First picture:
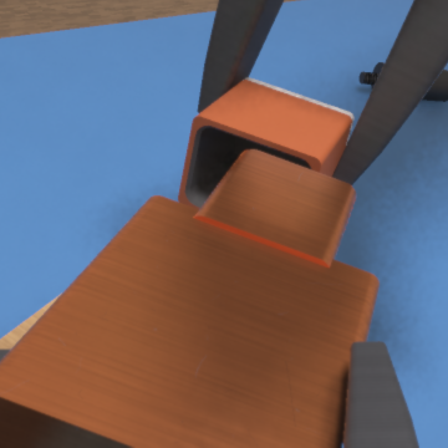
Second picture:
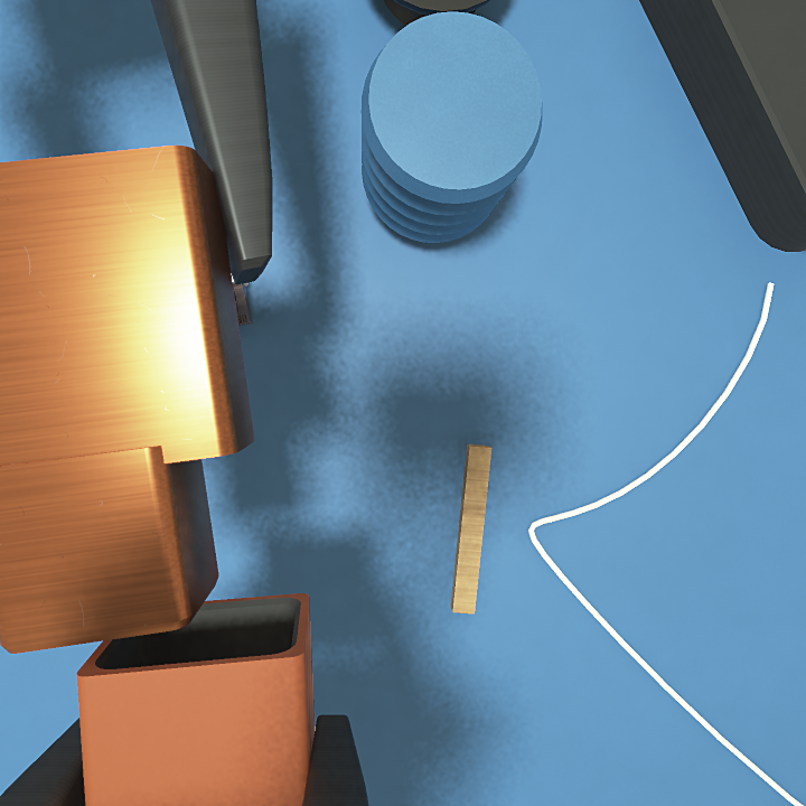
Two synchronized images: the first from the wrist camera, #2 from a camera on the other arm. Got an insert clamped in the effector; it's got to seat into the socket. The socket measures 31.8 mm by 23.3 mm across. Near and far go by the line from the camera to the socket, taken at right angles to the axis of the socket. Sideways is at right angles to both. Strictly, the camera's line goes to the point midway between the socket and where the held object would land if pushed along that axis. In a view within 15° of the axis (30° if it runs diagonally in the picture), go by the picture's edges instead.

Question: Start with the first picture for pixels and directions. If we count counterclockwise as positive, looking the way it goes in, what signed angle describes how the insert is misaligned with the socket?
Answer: -4°

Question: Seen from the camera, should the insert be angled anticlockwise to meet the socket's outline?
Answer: Yes

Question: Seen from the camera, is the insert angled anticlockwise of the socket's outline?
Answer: No

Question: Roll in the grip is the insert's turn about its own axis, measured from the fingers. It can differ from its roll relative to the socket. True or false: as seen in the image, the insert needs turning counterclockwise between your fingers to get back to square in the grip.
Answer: True

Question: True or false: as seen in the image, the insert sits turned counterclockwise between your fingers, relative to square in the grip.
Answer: False

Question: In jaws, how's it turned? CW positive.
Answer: +19°

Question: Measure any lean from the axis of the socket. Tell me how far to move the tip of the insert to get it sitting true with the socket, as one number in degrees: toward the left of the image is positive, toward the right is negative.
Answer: -5°

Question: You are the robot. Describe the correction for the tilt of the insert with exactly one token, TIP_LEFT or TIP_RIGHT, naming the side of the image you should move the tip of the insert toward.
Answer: TIP_RIGHT

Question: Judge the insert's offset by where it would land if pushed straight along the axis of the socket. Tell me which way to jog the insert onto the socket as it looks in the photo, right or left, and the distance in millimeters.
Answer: Left, 12.0 millimeters

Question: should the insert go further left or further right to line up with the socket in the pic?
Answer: further left
